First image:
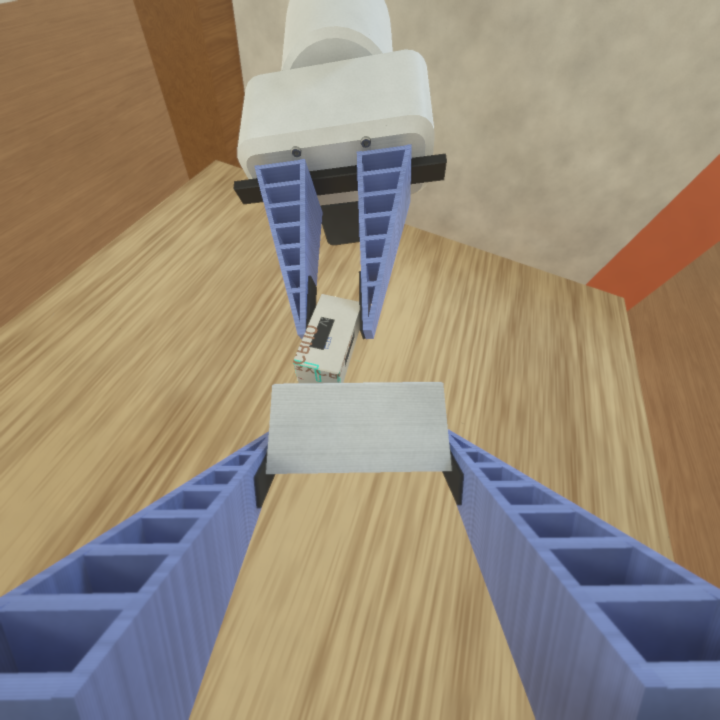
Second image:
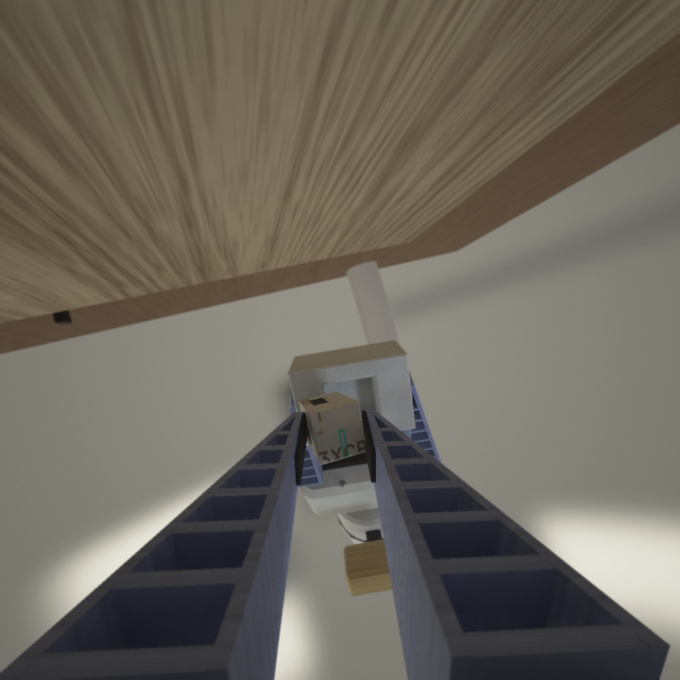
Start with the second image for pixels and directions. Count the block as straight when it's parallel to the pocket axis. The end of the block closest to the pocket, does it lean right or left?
It leans left.
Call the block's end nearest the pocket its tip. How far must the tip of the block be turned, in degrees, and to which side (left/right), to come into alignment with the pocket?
12.6 degrees, right
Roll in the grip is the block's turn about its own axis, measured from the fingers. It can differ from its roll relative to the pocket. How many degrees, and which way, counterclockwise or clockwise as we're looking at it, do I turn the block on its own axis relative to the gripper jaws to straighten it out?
10.1 degrees clockwise
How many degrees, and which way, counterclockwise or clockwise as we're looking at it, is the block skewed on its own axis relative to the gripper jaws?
10.1 degrees counterclockwise
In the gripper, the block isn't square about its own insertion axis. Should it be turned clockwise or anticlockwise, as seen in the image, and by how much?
clockwise, 10.1°
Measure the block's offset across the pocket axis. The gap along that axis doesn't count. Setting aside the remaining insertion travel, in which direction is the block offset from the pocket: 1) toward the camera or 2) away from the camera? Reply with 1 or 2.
2
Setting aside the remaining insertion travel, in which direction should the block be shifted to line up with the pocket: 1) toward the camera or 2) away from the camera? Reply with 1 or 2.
1
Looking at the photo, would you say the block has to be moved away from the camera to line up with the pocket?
No
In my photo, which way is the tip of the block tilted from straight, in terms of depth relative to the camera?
Away from the camera
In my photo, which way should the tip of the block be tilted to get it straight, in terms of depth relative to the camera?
Toward the camera
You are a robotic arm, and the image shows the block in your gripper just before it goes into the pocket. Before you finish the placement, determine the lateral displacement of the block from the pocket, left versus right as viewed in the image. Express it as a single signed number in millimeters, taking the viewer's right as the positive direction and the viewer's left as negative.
-15.2 mm
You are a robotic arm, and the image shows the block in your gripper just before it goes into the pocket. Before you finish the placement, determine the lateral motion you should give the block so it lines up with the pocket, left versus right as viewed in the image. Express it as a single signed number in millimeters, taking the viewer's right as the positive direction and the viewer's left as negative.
+15.2 mm
